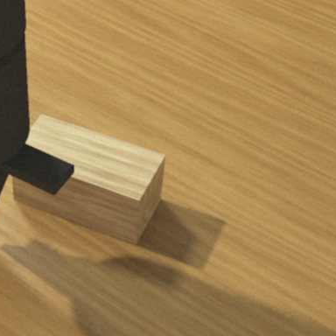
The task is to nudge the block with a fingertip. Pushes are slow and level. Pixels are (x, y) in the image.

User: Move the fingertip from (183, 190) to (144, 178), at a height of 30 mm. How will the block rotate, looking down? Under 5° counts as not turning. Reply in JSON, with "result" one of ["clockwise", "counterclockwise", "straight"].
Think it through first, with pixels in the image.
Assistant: In the image, it goes mostly left.
The center of mass is at (87, 177). Projected to the push's height, it's at (87, 161).
The push's line passes through the center of mass.
Pushing left, through the center of mass, slides it with almost no turn.
Answer: {"result": "straight"}
